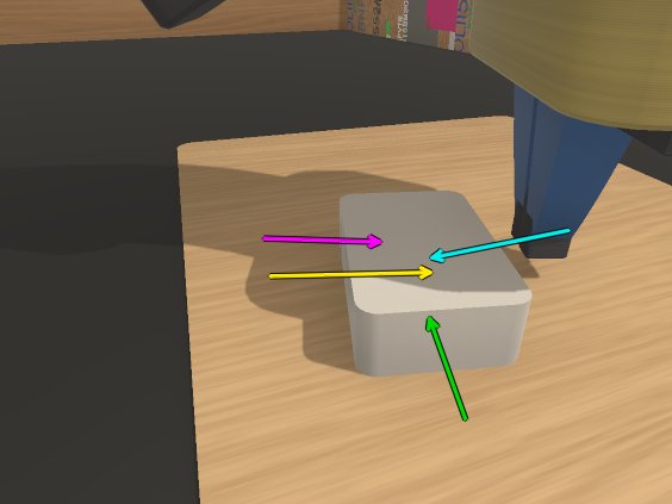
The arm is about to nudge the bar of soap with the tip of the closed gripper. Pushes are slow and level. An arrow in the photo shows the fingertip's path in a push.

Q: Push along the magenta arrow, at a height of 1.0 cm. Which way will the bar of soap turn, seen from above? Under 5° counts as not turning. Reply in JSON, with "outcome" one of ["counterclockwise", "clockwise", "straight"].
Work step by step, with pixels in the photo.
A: The push goes from (264, 238) to (379, 241).
In the photo, it goes mostly right.
The center of mass is at (417, 266). Projected to the push's height, it's at (417, 271).
The push's line passes above the center of mass.
Pushing right, above the center of mass, turns it clockwise.
Answer: {"outcome": "clockwise"}
